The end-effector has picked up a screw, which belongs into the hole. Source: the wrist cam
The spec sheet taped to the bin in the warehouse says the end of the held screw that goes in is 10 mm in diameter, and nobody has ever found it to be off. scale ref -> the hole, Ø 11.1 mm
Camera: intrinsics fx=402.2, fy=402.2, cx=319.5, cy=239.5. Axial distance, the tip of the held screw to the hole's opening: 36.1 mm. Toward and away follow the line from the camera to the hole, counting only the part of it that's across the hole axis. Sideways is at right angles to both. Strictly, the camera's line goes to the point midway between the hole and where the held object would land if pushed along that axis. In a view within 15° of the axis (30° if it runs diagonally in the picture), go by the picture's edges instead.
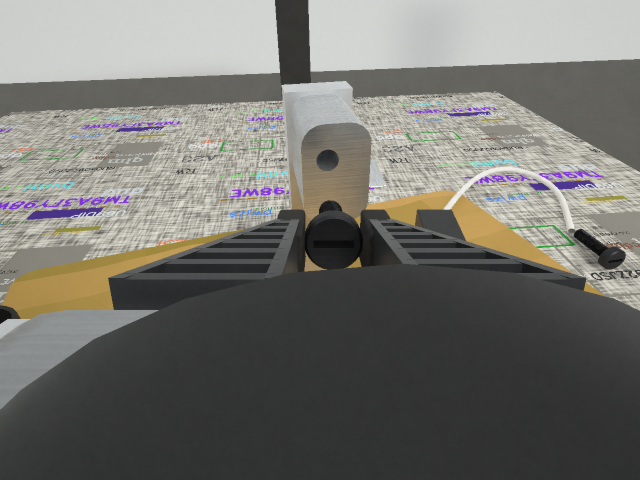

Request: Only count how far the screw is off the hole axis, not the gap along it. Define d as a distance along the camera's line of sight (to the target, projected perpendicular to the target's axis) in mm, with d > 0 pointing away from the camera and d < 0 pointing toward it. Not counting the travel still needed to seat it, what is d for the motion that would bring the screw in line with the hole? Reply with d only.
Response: -5.2

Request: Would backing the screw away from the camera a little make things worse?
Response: Yes

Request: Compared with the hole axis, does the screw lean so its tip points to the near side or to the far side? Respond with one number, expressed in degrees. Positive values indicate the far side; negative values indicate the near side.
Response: 18

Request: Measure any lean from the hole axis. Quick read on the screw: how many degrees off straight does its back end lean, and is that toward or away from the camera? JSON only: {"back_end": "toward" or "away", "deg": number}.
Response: {"back_end": "toward", "deg": 18}

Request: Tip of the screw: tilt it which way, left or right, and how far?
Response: 3° to the left

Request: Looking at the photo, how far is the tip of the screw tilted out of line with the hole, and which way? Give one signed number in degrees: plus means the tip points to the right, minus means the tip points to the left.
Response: 3°

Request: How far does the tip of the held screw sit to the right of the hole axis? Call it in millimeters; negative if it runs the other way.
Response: -7.4

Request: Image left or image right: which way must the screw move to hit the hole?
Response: Image right
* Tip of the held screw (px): (330, 211)
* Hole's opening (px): (327, 160)
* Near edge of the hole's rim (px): (323, 150)
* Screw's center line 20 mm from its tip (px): (331, 224)
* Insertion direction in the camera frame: [-0.16, -0.55, 0.82]
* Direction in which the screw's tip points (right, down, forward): [0.00, -0.32, 0.95]
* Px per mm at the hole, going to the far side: 1.9
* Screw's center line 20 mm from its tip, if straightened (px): (339, 237)
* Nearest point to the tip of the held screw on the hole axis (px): (342, 194)
